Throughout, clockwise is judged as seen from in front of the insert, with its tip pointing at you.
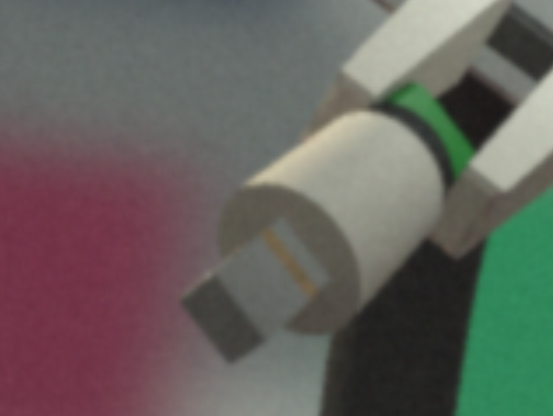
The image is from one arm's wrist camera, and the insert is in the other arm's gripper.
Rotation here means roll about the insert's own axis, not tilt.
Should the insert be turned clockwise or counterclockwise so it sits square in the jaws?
Counterclockwise
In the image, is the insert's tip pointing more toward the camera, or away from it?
Toward
